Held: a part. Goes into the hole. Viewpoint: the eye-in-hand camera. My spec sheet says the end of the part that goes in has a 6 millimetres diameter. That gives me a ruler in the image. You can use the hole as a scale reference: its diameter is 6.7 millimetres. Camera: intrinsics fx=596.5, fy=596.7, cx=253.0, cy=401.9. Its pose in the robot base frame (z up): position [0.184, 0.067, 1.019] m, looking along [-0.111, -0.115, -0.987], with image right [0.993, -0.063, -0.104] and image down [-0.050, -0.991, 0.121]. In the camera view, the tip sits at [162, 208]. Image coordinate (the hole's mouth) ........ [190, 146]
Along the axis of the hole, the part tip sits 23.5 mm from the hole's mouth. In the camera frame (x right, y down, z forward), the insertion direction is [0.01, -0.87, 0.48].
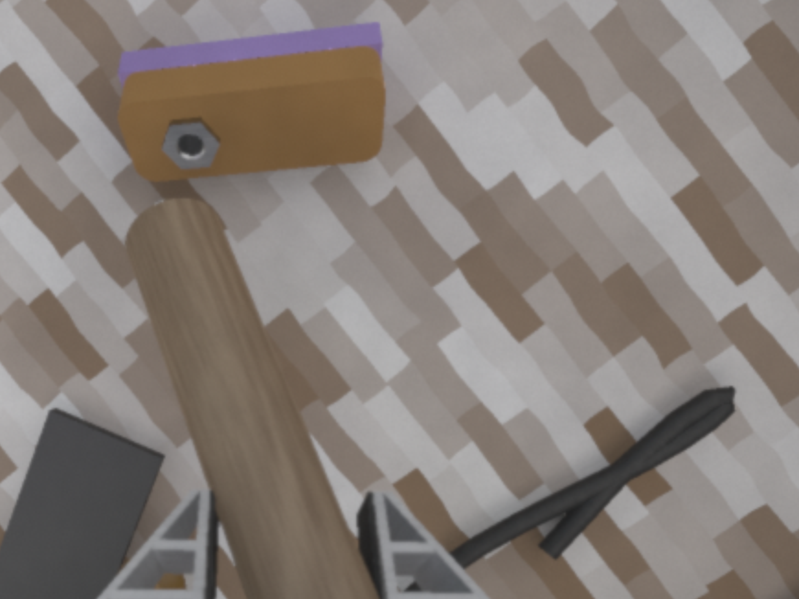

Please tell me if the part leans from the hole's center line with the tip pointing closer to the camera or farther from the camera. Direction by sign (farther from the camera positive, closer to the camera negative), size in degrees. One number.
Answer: 5.1
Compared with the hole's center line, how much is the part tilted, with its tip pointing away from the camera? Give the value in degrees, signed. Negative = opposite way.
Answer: 5.1
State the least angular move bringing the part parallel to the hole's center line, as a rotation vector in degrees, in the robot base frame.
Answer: [-1, -12, -16]
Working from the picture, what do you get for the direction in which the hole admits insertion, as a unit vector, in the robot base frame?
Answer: [0.00, 0.81, -0.59]
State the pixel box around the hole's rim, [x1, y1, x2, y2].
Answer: [178, 135, 203, 157]
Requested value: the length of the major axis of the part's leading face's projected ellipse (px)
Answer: 23 px
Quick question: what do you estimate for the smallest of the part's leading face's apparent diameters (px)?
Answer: 18 px
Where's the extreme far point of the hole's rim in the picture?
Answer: [189, 157]
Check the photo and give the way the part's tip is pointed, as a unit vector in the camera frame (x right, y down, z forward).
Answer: [-0.33, -0.82, 0.48]
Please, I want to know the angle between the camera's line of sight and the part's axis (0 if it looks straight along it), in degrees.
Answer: 42.0°
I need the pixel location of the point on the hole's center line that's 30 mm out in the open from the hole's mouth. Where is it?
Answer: [183, 229]
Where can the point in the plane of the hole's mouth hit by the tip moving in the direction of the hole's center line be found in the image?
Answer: [170, 145]
